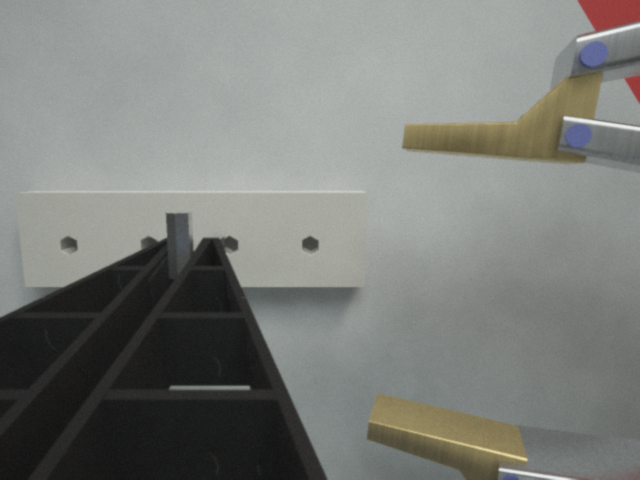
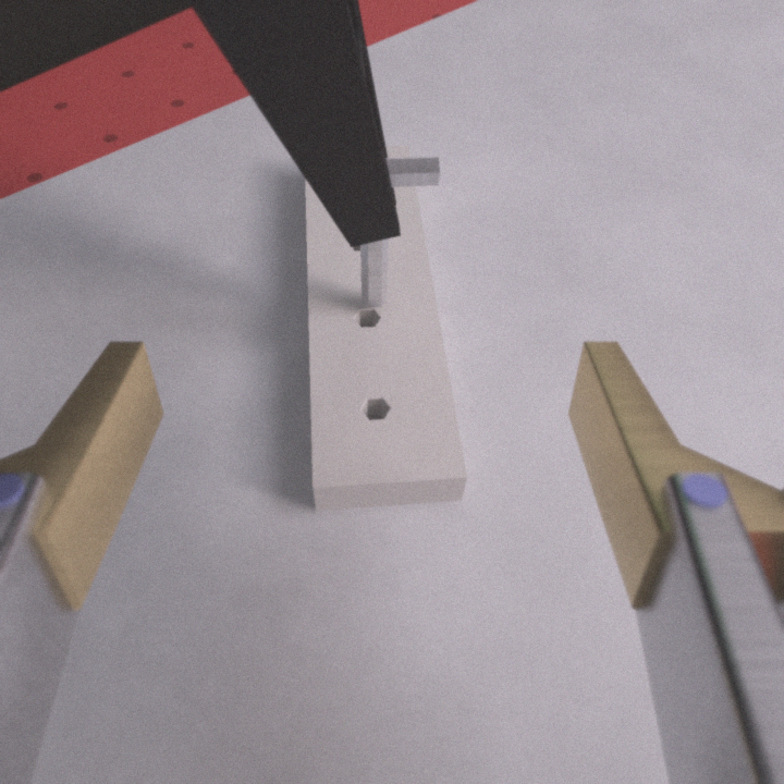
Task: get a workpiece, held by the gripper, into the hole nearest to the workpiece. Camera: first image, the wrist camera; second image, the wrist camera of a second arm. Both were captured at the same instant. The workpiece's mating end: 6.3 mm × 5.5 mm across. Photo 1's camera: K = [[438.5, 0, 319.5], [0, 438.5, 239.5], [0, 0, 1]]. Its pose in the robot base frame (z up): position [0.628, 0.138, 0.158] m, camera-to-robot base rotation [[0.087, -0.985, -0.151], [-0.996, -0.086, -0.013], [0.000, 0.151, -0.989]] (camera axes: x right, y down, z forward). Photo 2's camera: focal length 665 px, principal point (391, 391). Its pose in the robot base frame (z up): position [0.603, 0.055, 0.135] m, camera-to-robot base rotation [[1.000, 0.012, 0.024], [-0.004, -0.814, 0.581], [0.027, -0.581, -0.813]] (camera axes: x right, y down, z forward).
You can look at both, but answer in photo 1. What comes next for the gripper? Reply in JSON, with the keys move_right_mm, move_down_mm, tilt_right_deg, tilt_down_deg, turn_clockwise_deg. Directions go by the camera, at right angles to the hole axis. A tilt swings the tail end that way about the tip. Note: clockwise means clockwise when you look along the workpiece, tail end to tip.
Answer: {"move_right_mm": 3.9, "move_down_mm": 2.0, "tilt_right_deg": 0, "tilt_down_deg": 0, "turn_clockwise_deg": 0}
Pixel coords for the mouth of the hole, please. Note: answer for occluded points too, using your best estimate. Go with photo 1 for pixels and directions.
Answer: (229, 245)
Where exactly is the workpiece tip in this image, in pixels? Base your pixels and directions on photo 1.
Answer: (216, 240)
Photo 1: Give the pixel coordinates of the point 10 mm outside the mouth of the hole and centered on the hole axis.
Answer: (223, 250)
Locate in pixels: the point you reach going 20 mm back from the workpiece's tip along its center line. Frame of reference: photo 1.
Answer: (200, 251)
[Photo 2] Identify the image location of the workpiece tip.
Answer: (374, 299)
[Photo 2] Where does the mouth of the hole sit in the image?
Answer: (367, 318)
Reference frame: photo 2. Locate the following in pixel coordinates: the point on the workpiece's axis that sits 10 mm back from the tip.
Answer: (374, 270)
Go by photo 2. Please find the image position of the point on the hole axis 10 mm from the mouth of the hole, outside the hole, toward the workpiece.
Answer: (367, 289)
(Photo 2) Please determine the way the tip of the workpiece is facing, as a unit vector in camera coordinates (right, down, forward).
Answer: [-0.02, 0.58, 0.81]
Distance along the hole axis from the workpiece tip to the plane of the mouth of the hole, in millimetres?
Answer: 2.3 mm
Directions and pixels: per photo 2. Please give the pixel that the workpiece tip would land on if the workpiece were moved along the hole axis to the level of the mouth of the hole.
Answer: (374, 306)
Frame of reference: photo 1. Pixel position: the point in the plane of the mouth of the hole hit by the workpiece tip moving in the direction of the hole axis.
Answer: (218, 239)
